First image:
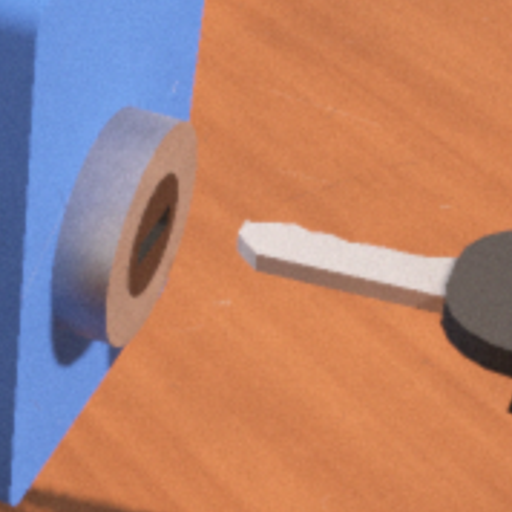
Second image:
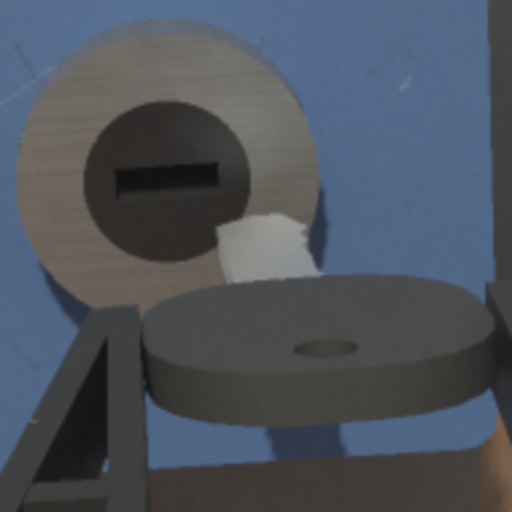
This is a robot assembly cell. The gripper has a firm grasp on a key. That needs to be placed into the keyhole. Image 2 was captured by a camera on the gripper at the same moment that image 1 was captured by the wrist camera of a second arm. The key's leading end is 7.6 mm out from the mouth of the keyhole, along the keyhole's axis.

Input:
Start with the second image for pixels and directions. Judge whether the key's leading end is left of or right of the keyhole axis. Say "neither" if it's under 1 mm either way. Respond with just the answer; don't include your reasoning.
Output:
right
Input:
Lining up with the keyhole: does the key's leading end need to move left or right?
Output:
left
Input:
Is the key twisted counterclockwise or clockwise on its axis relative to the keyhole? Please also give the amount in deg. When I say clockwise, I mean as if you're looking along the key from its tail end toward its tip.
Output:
0.0°
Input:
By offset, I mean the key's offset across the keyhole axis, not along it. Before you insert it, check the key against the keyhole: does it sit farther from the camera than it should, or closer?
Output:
Farther
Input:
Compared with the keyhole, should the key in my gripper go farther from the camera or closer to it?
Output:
It should go closer to the camera.
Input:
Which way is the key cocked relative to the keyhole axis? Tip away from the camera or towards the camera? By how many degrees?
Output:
3.3° away
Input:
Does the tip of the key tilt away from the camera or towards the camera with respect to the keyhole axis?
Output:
away
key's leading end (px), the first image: [241, 236]
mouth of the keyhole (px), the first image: [153, 235]
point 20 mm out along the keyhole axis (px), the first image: [332, 289]
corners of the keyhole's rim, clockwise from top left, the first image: [169, 203], [166, 225], [136, 268], [138, 245]
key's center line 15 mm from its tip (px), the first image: [376, 266]
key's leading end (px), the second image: [265, 229]
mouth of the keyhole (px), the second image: [166, 182]
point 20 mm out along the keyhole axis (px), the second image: [172, 251]
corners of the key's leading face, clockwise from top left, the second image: [249, 216], [280, 214], [281, 242], [251, 244]
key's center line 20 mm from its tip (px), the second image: [292, 291]
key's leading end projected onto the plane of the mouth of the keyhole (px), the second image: [259, 204]
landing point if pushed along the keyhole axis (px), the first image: [176, 217]
